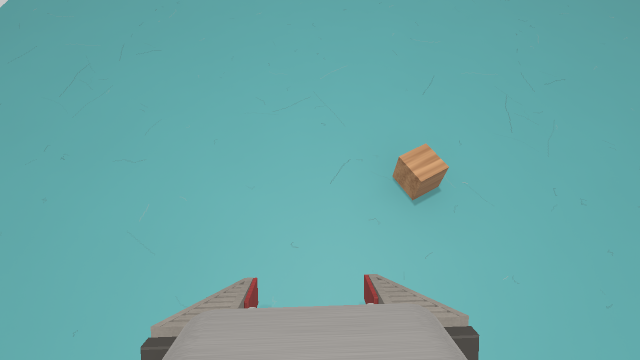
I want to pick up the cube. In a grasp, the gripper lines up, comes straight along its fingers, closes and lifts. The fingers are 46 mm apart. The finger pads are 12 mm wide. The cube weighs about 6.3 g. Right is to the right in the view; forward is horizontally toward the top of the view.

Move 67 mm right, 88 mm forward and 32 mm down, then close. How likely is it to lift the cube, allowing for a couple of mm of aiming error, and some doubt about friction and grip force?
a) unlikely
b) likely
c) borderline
b
